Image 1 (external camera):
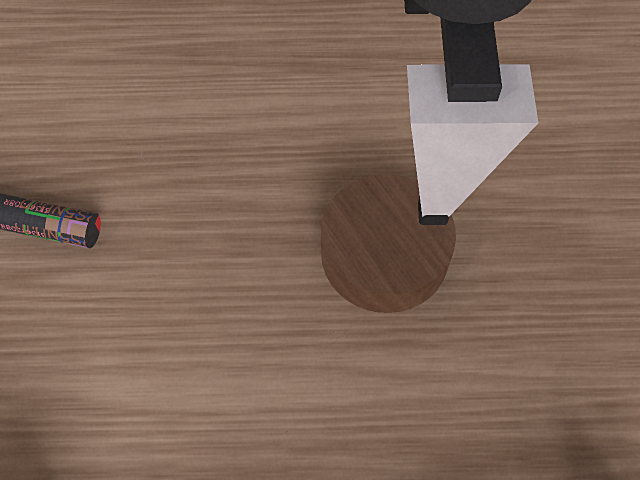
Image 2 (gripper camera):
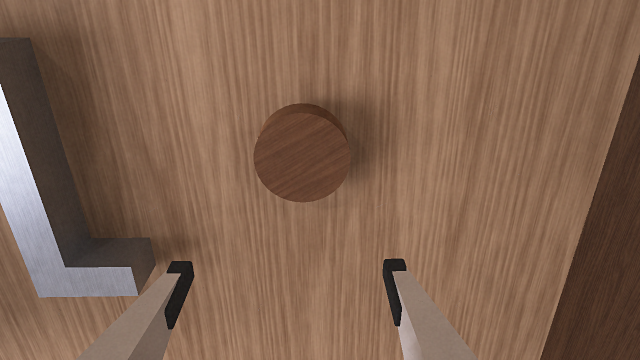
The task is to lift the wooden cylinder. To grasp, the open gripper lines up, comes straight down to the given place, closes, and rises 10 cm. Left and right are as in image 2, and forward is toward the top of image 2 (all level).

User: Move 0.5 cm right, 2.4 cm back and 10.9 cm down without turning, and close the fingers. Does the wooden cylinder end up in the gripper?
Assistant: No.

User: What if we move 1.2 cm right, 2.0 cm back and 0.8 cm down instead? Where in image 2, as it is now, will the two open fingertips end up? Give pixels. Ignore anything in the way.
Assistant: [234, 295] and [405, 293]

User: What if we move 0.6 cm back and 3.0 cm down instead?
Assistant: [213, 236] and [371, 235]

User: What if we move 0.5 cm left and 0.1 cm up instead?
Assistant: [178, 270] and [368, 268]

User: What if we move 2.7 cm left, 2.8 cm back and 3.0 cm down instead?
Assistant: [162, 277] and [313, 275]

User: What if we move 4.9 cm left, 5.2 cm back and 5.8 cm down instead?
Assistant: [146, 278] and [273, 277]

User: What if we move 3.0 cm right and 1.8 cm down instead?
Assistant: [275, 240] and [445, 238]

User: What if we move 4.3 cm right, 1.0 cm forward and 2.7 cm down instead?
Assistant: [307, 209] and [473, 208]

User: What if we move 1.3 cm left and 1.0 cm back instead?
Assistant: [163, 291] and [346, 289]
